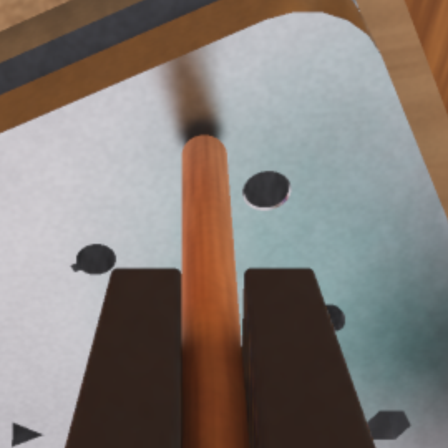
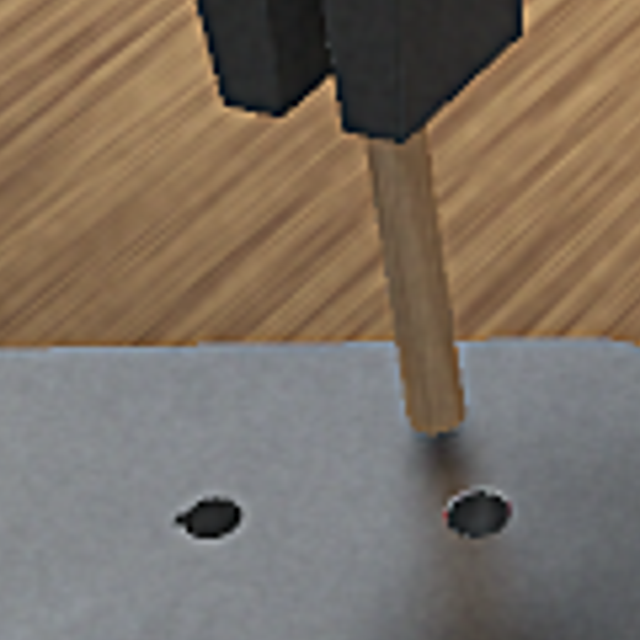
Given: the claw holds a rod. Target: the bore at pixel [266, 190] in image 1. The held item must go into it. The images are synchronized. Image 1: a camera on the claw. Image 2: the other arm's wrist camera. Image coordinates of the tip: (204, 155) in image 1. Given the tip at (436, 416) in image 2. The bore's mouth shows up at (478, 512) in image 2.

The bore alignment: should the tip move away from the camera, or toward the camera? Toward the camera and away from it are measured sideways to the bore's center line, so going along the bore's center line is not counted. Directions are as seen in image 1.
away

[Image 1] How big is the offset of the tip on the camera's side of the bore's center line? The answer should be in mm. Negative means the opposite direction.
7.4

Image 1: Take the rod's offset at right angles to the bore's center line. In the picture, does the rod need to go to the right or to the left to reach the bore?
It needs to go to the right.

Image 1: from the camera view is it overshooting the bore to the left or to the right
to the left

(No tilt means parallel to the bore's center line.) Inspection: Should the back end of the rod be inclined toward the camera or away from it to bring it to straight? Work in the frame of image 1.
The back end should be inclined 9° away from the camera.
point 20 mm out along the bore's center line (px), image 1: (299, 326)
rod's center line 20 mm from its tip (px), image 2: (404, 193)
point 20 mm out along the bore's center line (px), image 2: (448, 318)
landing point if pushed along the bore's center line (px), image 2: (439, 433)
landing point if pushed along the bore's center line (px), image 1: (202, 144)

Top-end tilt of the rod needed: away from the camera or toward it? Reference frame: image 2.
The top end needs tilting 9° toward the camera.

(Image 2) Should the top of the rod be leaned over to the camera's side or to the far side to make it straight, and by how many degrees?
To the camera's side, 9 degrees.
